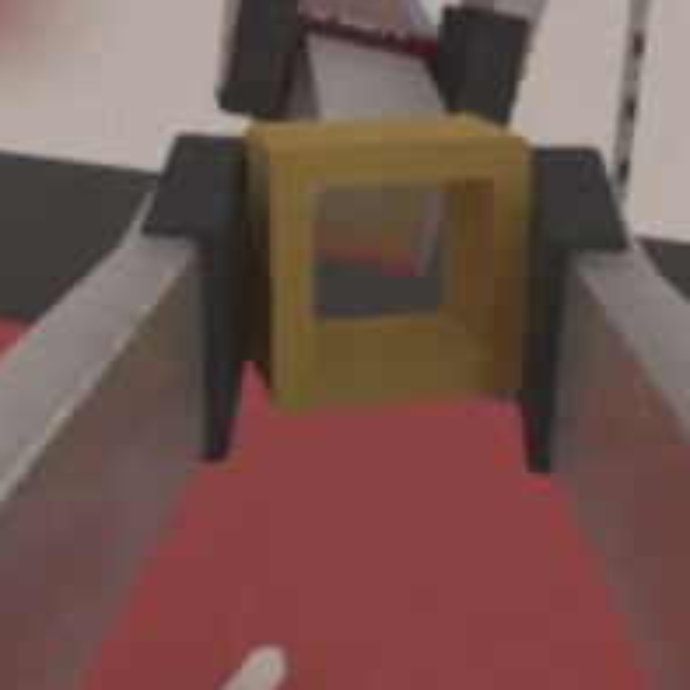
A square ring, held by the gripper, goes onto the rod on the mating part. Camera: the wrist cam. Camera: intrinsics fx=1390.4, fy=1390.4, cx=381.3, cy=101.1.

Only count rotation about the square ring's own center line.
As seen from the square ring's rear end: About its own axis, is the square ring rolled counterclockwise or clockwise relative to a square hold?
counterclockwise
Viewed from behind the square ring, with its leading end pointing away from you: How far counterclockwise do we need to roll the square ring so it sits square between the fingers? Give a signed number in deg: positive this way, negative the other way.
-2
